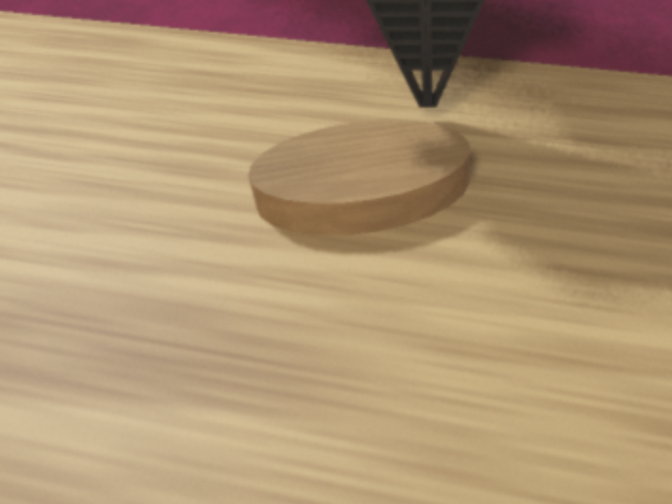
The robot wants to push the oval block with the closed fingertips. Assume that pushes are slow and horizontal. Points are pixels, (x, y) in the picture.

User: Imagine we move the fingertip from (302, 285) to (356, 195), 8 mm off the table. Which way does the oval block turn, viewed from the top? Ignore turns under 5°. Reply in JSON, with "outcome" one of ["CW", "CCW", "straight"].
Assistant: {"outcome": "straight"}
